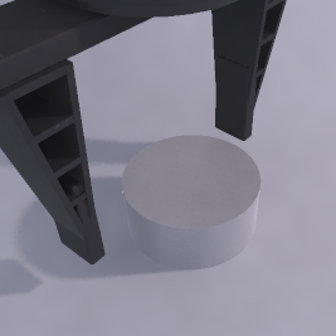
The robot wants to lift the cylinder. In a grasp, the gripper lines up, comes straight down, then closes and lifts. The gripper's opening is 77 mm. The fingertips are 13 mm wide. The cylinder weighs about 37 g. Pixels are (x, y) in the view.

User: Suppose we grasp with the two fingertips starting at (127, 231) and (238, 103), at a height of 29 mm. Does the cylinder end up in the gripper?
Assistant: No
